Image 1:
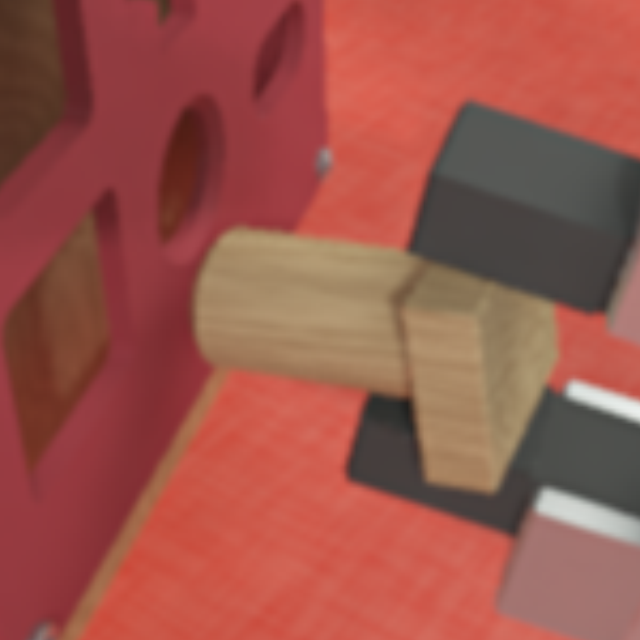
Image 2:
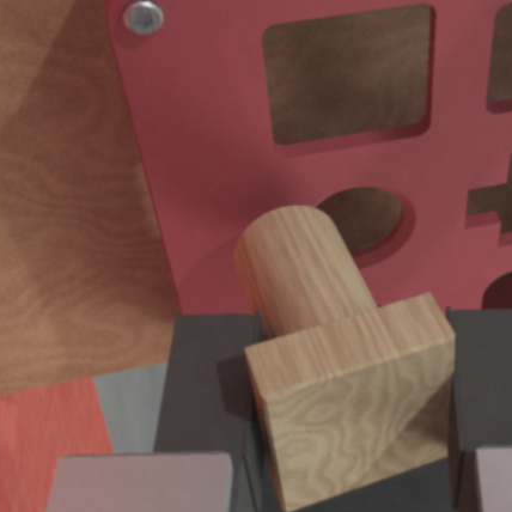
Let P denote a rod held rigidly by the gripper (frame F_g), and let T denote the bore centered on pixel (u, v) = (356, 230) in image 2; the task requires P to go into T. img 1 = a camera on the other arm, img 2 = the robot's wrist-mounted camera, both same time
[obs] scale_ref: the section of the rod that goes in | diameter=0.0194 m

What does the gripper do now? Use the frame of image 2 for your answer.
Tilt the rod's tail end 8° to the left and 6° away from the viewer, pivoting on its tip. Shift the rod 14 mm to the right and 8 mm away from the viewer. Then slide it straight in.

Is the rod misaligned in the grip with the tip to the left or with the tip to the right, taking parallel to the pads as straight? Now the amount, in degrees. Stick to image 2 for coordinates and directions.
Left, 19°
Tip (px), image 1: (219, 296)
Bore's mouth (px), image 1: (193, 179)
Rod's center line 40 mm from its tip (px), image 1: (490, 335)
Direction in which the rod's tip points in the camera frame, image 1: [-0.96, -0.11, 0.27]
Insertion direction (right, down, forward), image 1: [-0.98, -0.15, 0.10]
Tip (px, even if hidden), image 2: (283, 242)
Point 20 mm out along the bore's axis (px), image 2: (381, 310)
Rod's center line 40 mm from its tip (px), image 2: (356, 407)
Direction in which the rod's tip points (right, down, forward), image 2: [-0.35, -0.58, 0.74]
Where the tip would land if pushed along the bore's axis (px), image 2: (278, 222)
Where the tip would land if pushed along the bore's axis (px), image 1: (184, 290)

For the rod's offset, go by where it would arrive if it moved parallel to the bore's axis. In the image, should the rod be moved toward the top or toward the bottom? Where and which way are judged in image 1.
Top

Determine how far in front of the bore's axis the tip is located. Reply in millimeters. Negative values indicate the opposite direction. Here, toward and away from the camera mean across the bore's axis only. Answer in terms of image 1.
-4

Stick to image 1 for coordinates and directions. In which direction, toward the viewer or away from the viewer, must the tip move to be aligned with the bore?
Toward
